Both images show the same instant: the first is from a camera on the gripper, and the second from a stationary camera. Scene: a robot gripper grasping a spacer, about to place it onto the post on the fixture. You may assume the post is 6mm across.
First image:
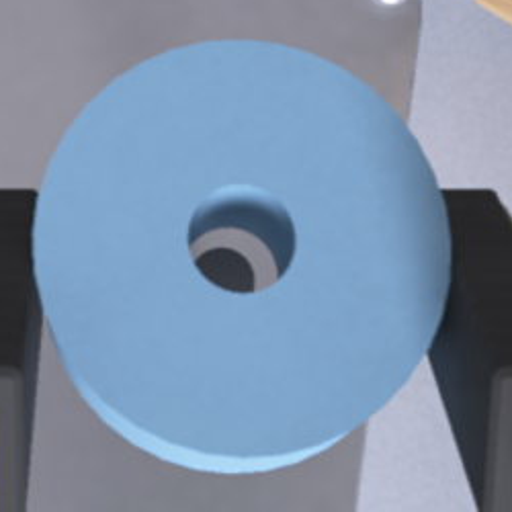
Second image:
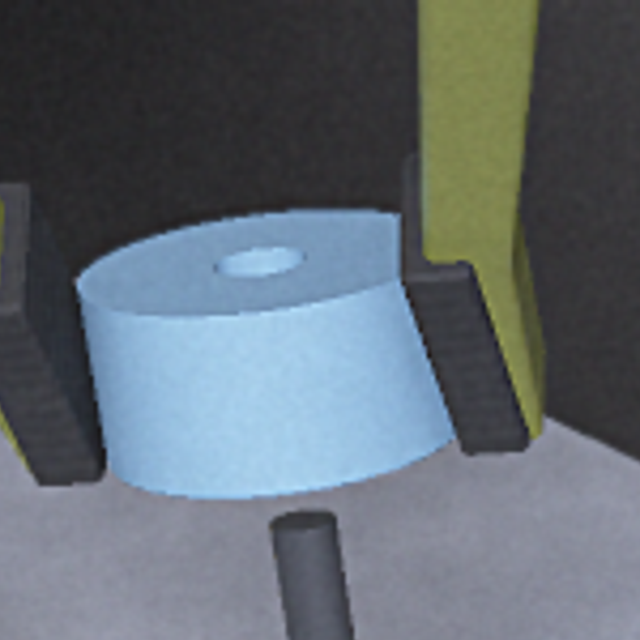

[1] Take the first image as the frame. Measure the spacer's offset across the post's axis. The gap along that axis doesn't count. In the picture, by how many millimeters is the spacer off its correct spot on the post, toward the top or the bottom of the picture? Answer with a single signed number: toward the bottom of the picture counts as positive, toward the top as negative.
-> +1.0 mm
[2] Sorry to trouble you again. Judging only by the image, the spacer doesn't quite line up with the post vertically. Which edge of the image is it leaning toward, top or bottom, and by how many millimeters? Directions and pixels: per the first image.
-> Bottom, 1.0 mm
